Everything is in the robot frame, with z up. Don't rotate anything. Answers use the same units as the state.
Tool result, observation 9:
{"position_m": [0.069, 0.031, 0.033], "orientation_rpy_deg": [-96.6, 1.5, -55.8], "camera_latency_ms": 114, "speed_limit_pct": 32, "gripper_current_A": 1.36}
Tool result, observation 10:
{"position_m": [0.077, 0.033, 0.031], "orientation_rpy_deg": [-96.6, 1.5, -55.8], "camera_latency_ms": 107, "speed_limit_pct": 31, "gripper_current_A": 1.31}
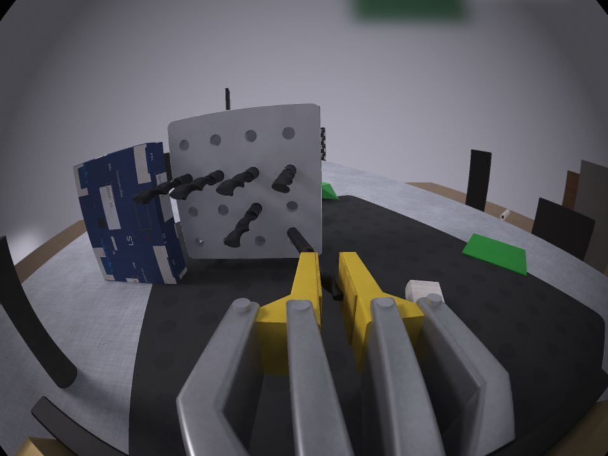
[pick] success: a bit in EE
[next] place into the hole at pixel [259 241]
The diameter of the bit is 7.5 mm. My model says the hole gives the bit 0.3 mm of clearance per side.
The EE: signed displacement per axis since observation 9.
[0.008, 0.002, -0.002]

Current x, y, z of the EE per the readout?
[0.077, 0.033, 0.031]
